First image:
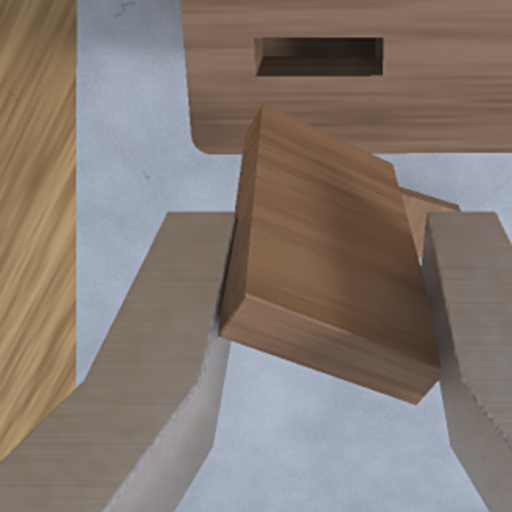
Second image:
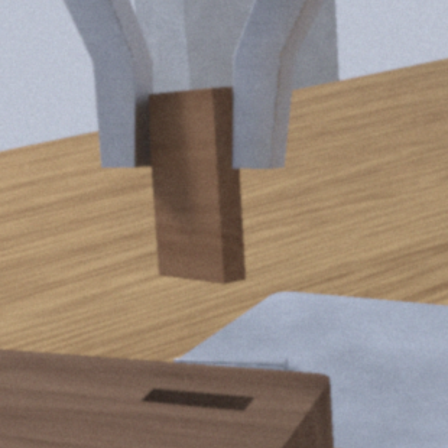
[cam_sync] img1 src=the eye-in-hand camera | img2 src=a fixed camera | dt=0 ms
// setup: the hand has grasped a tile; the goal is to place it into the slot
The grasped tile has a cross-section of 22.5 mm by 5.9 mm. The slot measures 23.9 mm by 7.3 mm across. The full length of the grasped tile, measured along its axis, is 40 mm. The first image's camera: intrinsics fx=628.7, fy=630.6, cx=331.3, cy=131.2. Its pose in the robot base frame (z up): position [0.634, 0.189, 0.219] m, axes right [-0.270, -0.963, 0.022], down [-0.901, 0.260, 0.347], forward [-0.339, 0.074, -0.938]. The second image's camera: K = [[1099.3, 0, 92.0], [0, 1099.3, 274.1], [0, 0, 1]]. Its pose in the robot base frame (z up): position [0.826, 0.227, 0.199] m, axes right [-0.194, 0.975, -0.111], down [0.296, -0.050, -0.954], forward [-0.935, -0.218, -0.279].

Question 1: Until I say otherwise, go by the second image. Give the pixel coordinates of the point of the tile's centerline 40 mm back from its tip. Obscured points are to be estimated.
[188, 90]
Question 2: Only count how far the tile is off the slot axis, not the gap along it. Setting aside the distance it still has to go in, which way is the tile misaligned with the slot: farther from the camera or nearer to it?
Farther
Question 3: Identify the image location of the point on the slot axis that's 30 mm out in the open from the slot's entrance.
[184, 266]
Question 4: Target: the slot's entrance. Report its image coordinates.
[196, 399]
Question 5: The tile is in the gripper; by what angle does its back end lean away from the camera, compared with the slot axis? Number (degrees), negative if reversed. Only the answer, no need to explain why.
+8
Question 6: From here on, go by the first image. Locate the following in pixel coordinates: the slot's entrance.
[319, 57]
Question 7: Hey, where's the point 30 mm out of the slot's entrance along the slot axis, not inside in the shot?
[319, 107]
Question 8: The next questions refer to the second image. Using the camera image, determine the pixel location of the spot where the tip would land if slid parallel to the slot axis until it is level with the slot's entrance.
[210, 384]
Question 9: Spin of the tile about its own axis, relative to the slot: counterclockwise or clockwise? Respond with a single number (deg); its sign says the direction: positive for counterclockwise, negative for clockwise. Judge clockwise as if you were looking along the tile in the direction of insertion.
-29
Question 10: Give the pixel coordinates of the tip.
[201, 277]
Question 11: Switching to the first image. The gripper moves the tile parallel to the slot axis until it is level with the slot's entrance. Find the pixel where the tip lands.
[319, 99]
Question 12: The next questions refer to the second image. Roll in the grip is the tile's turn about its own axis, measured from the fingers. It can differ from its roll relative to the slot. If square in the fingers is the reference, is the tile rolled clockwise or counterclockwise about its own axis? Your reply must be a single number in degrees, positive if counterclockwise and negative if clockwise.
-29
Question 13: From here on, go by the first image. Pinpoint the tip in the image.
[320, 148]
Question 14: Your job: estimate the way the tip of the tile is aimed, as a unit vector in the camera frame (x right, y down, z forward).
[-0.06, -0.47, 0.88]
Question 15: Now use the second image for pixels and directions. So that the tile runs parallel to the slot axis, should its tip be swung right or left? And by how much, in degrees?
right, 1°
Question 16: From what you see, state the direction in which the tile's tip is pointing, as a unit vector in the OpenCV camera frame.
[0.08, 0.99, 0.14]
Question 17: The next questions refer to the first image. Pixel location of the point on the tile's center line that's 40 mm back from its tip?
[336, 354]
